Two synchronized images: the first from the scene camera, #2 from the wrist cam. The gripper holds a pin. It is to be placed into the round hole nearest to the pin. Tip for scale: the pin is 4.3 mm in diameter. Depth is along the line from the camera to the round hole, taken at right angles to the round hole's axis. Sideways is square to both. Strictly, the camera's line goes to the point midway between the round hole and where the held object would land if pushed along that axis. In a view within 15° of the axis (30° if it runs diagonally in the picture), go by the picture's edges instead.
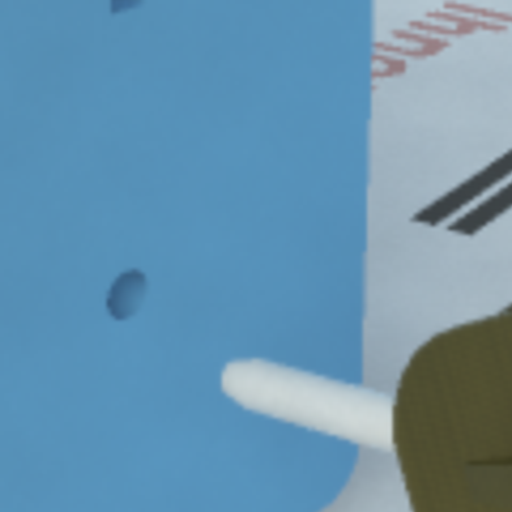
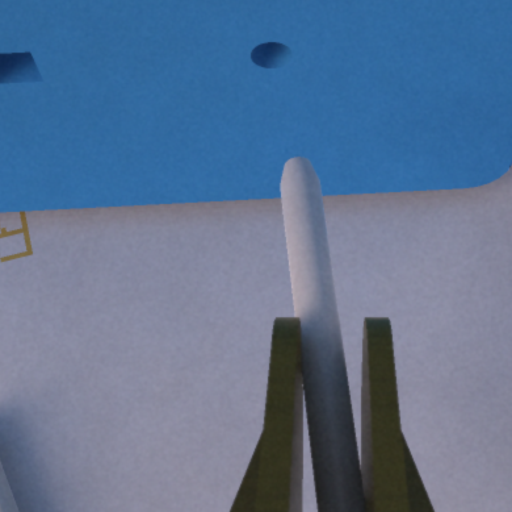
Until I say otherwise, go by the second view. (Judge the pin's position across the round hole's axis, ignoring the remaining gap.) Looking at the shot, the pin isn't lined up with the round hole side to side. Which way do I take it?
Left

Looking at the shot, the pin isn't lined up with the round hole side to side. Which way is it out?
Right

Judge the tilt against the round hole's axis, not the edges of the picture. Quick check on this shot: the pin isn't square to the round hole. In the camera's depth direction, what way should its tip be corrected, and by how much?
Toward the camera, 7°

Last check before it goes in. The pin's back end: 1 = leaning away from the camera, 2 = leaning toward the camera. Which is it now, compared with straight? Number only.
2

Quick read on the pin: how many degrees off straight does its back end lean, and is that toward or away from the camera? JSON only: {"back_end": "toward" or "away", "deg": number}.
{"back_end": "toward", "deg": 7}

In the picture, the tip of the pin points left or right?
left

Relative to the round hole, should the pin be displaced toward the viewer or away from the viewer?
Toward the viewer

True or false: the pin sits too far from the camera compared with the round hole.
True

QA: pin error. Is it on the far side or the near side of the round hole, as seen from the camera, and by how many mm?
Far side, 4.4 mm
